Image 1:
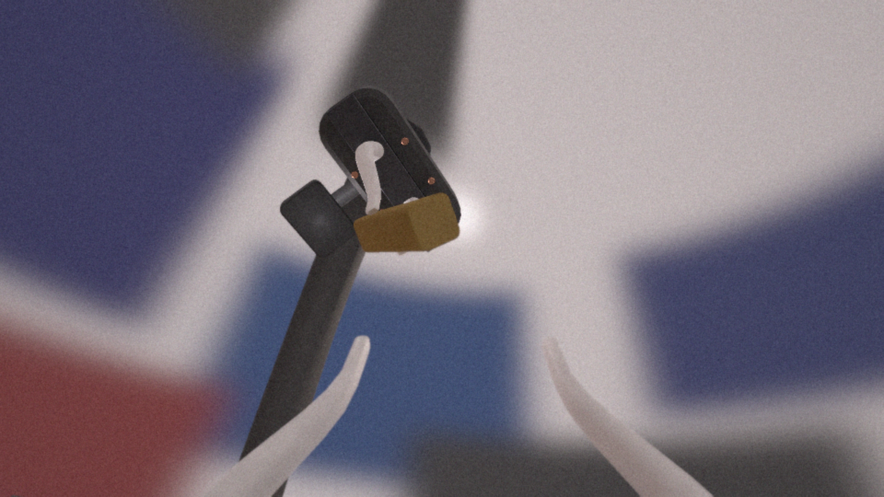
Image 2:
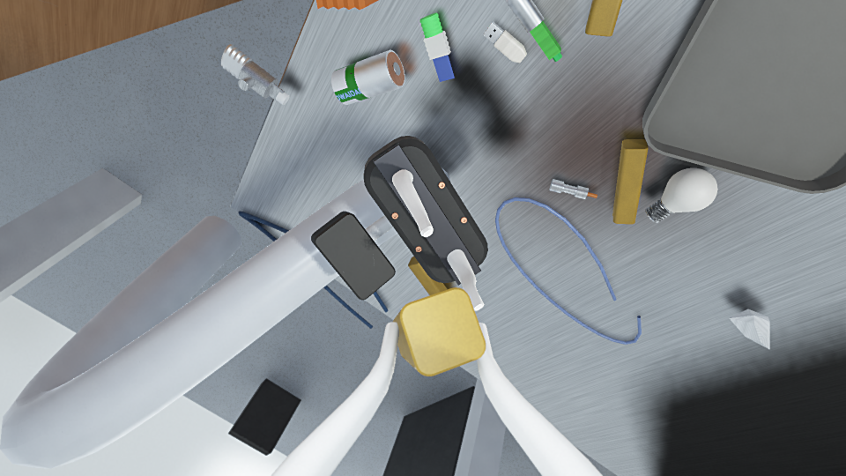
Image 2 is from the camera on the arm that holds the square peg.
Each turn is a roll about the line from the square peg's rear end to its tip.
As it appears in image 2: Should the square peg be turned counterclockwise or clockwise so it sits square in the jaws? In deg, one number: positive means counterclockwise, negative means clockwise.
-19

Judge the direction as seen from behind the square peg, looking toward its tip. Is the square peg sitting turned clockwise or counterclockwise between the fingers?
counterclockwise

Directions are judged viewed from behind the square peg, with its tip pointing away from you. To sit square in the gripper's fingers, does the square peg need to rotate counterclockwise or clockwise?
clockwise

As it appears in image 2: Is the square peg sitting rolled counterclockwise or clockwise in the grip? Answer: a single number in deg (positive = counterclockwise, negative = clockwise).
+19
